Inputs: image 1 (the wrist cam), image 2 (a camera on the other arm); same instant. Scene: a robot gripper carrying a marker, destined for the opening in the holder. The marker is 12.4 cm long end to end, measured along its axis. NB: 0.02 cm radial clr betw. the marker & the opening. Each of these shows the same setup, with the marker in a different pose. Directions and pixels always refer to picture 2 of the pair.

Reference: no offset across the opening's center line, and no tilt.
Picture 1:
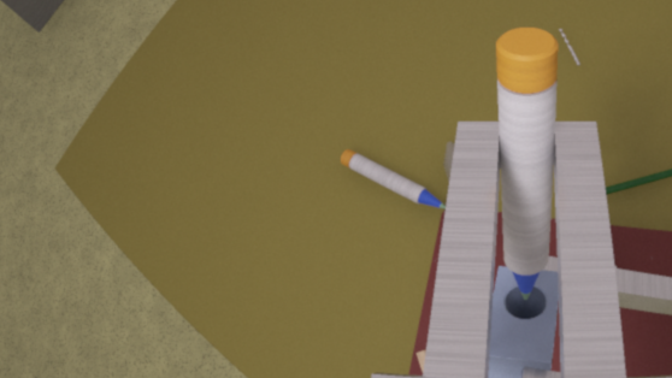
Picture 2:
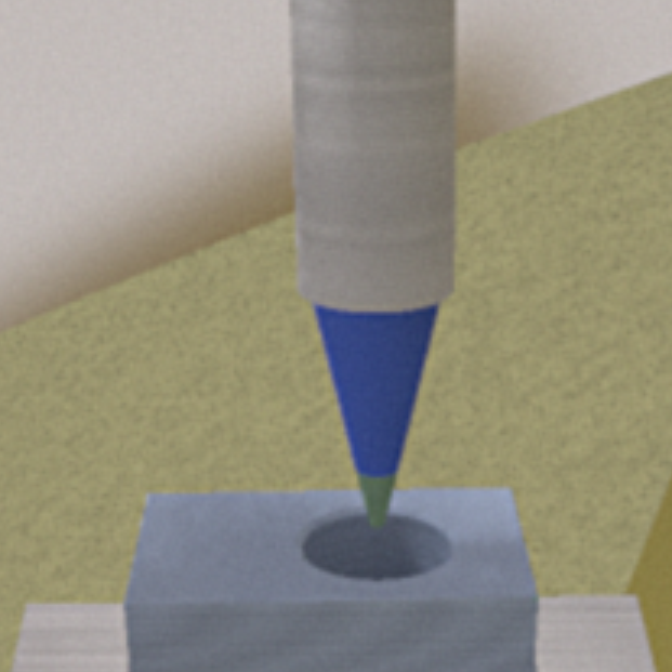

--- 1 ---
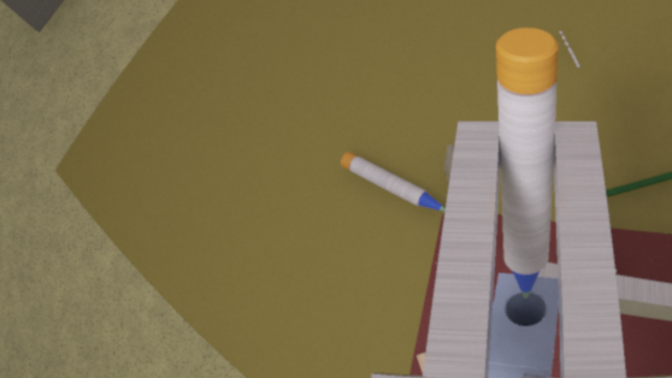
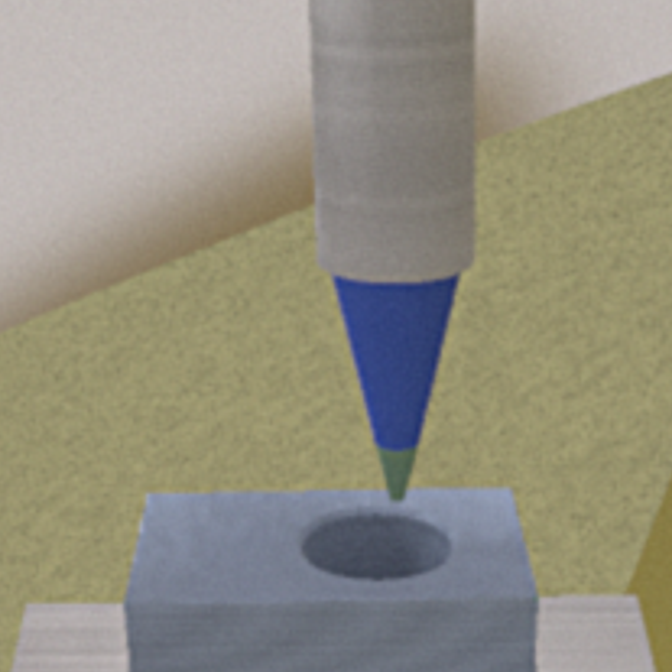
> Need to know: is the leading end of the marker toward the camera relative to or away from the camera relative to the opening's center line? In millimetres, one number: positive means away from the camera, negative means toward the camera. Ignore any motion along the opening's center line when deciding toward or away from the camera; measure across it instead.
0.5

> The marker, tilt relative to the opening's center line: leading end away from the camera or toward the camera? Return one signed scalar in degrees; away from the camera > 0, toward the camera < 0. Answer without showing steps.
0

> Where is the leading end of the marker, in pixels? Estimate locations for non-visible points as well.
x=397, y=498

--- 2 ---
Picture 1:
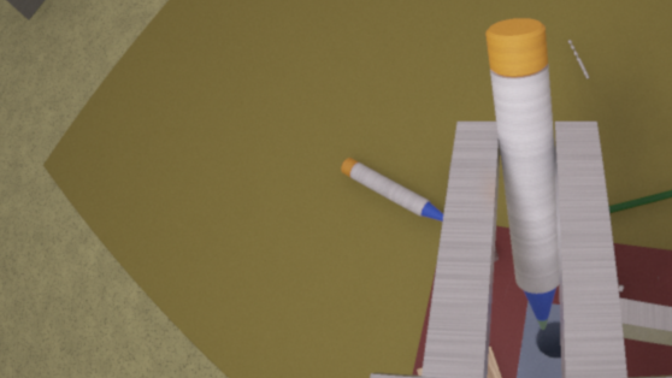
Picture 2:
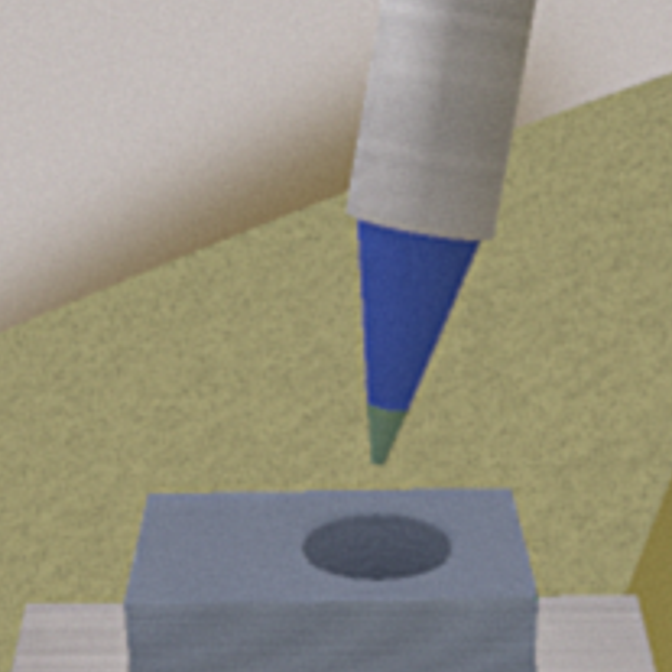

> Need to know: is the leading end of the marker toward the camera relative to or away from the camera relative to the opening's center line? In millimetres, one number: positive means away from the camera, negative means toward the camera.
6.4

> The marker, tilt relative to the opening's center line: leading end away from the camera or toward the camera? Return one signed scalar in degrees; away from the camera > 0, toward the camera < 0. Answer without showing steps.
-9

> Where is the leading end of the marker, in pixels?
x=377, y=463
